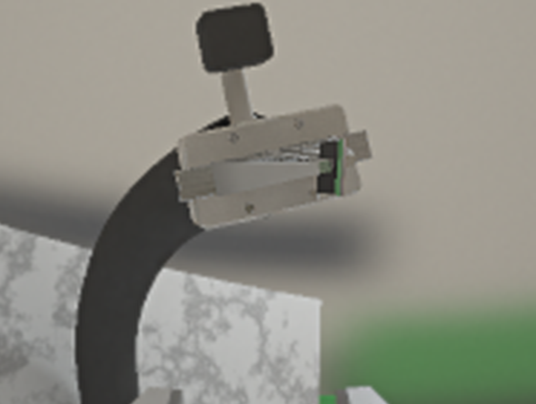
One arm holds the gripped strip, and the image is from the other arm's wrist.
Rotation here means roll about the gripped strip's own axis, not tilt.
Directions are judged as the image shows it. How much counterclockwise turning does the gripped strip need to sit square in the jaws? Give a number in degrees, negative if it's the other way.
17

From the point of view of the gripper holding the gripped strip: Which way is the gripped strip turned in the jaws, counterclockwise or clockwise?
Counterclockwise

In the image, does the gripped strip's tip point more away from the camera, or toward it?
Toward
